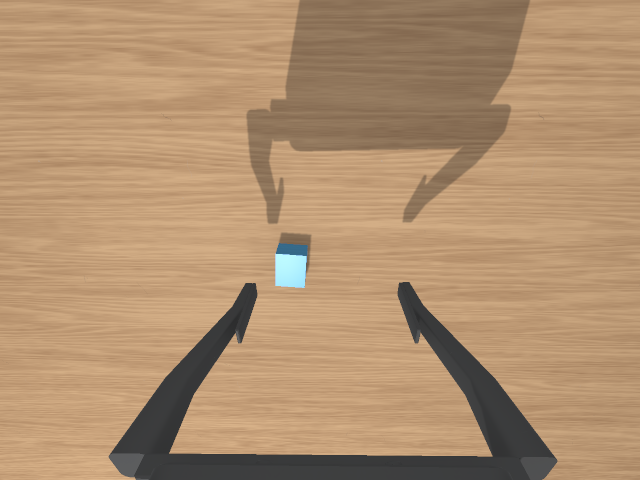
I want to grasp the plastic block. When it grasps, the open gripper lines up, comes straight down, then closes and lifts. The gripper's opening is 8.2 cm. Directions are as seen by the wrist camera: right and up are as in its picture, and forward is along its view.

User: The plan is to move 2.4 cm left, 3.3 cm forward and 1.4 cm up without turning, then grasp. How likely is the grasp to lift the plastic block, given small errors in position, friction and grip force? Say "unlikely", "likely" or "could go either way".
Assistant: likely

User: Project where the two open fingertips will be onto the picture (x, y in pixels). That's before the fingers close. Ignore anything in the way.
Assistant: [234, 260] and [350, 259]

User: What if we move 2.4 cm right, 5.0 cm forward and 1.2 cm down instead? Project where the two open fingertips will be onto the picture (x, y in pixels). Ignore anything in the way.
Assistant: [302, 293] and [410, 292]

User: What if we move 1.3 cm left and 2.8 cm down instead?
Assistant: [235, 336] and [376, 336]

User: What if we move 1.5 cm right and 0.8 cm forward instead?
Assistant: [283, 286] and [418, 286]

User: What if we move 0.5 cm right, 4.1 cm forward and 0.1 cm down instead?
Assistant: [277, 280] and [389, 280]
